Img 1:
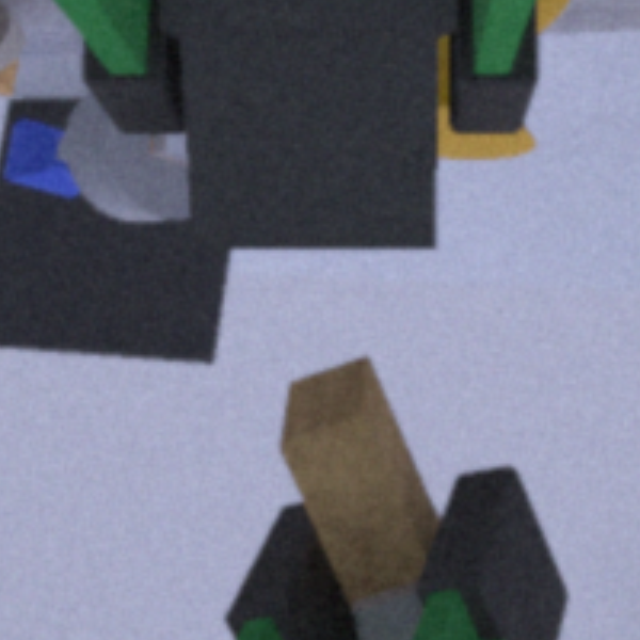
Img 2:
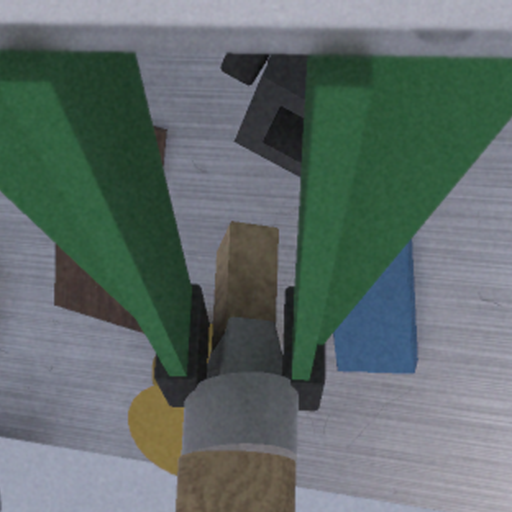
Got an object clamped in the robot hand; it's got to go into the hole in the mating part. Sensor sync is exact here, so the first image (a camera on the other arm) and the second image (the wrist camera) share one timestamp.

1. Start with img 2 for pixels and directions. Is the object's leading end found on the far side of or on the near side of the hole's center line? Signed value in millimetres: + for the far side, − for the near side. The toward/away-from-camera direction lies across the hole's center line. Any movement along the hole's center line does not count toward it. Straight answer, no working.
0

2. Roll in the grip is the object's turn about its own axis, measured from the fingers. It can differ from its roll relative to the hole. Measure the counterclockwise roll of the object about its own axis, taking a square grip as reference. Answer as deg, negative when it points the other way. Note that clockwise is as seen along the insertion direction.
-15

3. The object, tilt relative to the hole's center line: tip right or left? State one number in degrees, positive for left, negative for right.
21

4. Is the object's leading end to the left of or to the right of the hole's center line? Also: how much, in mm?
0 mm
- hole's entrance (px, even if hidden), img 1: (320, 187)
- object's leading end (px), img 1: (324, 397)
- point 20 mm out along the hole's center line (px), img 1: (323, 357)
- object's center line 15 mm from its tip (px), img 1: (375, 511)
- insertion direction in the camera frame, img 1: [0.00, -0.93, -0.36]
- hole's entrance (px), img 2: (295, 138)
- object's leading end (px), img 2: (246, 238)
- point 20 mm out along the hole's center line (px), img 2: (257, 217)
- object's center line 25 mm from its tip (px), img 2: (241, 356)
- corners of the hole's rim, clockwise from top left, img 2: (280, 105), (331, 133), (309, 167), (262, 142)
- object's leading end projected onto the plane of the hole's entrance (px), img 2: (295, 138)
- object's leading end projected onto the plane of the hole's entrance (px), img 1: (320, 187)

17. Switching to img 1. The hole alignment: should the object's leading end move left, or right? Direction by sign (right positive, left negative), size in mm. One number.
0

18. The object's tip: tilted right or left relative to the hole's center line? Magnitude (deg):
21 deg left

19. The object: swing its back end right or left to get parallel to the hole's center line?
left
